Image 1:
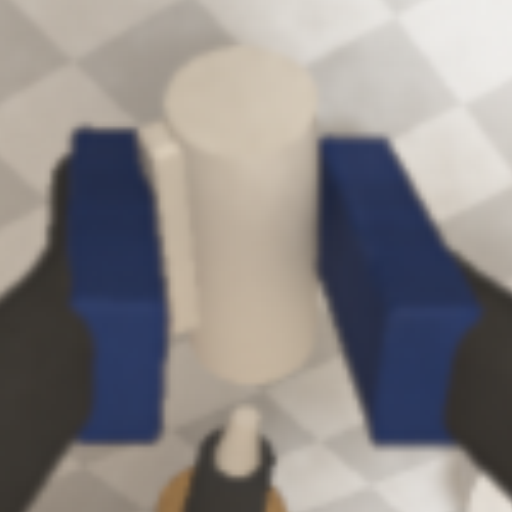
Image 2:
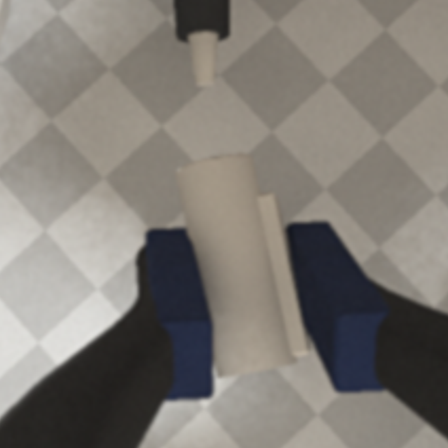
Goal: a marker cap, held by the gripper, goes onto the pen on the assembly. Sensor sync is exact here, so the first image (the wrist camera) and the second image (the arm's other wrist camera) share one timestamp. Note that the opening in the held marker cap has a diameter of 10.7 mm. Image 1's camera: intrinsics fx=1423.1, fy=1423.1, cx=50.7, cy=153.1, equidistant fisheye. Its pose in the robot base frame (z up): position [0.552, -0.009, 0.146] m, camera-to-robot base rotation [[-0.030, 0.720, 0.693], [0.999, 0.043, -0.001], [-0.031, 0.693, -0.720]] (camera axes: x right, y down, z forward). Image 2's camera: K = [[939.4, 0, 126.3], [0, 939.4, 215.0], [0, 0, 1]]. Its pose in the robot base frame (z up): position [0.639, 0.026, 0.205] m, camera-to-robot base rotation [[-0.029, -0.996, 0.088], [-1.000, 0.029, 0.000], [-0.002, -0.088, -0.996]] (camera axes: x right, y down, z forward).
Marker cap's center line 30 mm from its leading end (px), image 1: (242, 122)
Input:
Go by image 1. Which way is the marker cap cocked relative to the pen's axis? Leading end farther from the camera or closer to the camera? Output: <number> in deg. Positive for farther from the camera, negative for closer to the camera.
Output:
6
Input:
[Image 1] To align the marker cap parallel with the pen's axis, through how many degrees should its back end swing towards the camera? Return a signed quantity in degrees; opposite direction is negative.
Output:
-6
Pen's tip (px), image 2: (204, 84)
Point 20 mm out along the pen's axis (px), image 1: (274, 293)
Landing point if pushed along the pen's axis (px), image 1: (236, 408)
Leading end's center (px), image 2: (213, 164)
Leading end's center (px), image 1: (252, 332)
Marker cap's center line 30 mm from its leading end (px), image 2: (253, 352)
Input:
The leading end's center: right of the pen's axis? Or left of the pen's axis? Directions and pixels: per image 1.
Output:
Left
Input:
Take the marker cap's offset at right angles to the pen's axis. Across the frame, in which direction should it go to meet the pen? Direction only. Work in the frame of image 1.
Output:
right
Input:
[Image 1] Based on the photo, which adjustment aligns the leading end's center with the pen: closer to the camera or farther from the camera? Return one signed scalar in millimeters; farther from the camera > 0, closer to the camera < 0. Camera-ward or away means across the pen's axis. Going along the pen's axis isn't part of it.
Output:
-0.8
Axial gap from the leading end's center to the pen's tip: 12.7 mm
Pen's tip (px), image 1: (246, 417)
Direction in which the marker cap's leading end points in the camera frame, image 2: [-0.19, -0.97, 0.15]
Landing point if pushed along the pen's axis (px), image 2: (210, 85)
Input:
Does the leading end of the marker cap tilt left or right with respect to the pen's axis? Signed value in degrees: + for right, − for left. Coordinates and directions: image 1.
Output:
8
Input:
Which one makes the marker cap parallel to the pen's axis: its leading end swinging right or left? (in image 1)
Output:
Left
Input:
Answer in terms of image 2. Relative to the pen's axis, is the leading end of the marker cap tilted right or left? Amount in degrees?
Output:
Left, 10 degrees
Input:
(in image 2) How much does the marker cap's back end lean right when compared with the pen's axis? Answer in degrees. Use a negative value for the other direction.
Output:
10
